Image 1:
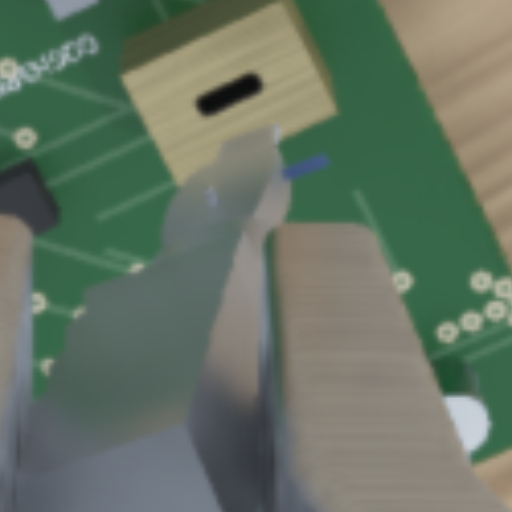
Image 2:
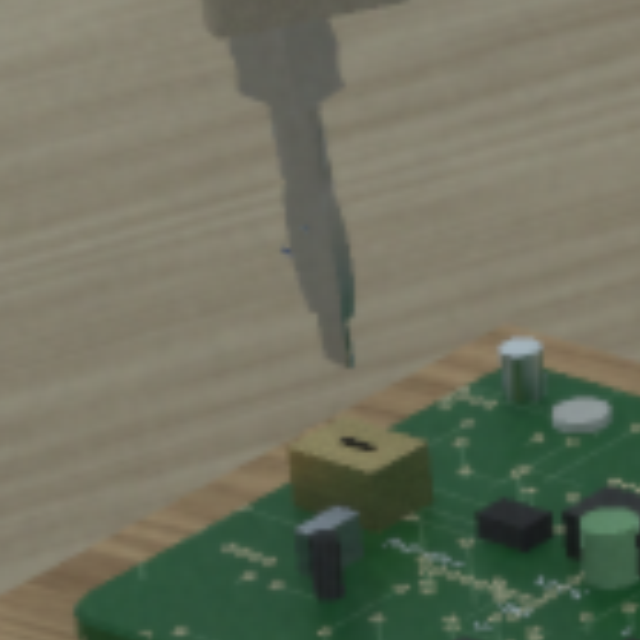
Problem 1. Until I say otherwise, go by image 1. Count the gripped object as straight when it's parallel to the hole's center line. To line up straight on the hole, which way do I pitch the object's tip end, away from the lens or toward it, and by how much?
Toward the lens, 6°
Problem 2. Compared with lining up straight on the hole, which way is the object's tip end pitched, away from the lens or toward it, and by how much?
Away from the lens, 6°
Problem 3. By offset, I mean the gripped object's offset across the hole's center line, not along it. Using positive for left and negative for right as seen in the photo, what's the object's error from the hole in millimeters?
-1.2 mm
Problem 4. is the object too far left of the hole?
no
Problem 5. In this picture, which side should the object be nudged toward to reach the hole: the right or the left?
It should be nudged toward the left.
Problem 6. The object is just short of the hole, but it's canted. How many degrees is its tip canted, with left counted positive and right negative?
-7°
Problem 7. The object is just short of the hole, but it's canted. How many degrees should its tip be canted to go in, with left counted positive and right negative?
+7°
